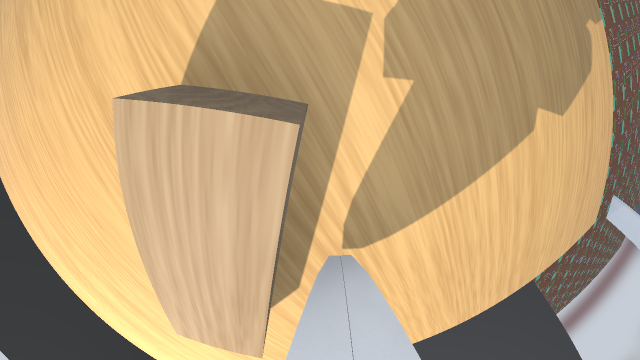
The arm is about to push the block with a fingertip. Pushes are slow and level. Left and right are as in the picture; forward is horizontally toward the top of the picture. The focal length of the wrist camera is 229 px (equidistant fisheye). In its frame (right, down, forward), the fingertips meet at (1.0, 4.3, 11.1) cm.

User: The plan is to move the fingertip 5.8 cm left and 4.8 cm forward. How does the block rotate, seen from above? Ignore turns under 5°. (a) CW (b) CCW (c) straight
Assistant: b

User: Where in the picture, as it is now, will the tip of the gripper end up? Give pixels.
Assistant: (208, 179)

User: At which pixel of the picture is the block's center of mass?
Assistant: (216, 254)

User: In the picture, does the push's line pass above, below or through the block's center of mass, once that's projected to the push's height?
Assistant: Above it

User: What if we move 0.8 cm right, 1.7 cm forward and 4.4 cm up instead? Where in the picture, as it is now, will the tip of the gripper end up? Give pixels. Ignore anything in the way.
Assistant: (373, 322)
